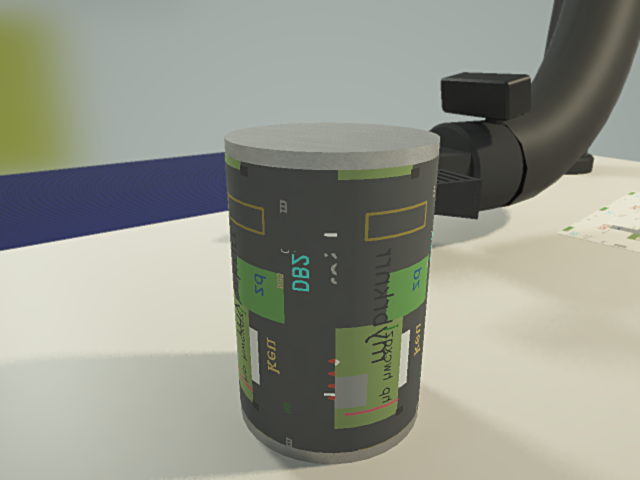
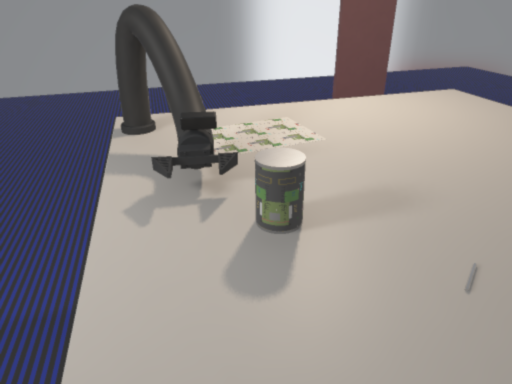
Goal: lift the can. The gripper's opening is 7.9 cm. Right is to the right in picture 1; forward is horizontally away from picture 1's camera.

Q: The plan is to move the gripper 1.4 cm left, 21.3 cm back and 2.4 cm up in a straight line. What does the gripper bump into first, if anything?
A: The can
